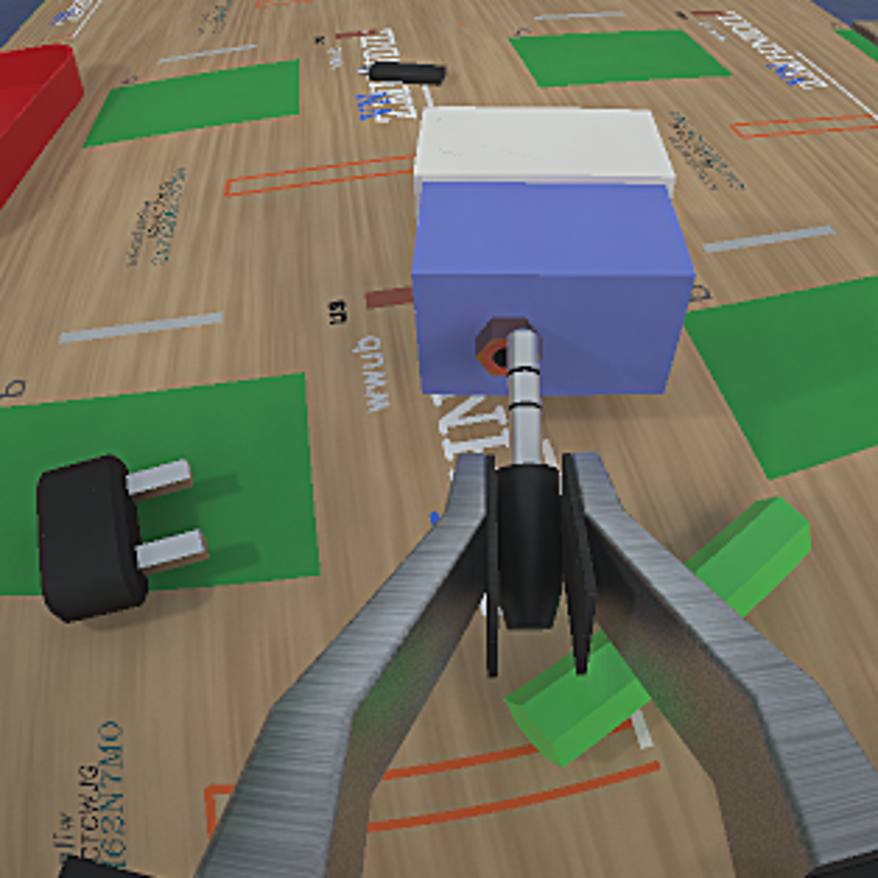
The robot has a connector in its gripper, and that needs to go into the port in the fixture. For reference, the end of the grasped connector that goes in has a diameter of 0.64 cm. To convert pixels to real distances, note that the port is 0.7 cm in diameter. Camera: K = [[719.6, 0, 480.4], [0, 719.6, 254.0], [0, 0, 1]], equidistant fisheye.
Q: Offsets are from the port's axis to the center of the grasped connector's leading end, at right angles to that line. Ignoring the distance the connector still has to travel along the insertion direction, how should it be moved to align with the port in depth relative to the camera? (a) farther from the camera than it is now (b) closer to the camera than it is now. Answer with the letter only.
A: a
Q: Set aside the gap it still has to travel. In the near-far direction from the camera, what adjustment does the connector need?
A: Move it farther from the camera.
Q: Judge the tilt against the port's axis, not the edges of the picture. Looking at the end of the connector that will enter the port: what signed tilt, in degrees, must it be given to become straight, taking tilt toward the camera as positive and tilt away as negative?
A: -16.4°
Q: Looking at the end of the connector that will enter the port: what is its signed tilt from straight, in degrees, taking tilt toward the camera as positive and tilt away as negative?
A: 16.4°
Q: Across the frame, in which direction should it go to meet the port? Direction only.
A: left
